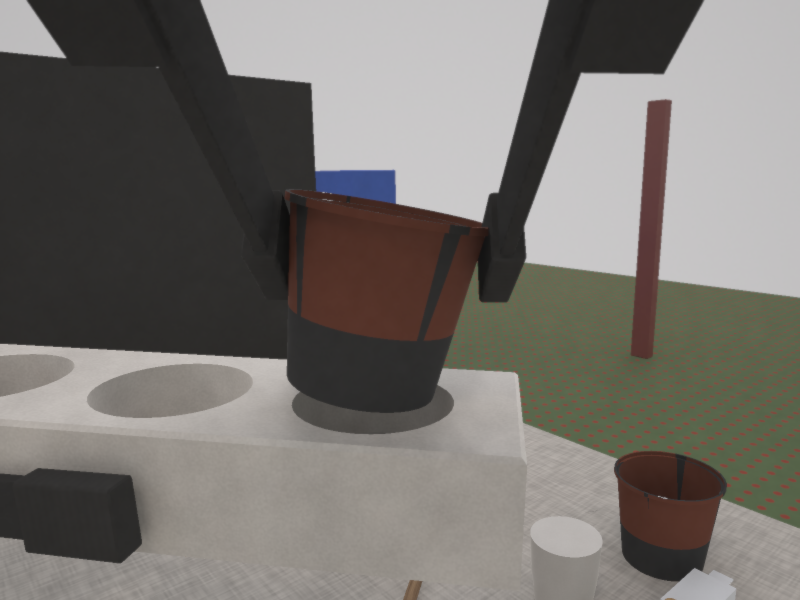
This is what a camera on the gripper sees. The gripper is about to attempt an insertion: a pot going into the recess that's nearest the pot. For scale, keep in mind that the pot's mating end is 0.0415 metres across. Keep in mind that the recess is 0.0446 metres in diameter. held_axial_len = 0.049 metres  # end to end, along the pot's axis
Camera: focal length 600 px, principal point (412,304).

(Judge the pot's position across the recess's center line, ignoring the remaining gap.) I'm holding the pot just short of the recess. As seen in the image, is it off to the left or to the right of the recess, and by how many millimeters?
To the left, 3.5 mm

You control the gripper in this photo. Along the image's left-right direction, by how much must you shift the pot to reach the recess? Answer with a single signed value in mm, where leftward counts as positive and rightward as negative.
-3.5 mm

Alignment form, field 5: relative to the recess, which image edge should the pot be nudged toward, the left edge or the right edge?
Right edge

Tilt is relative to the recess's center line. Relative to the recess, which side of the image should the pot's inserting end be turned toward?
Right

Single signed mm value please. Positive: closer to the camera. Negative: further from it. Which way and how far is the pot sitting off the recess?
-4.0
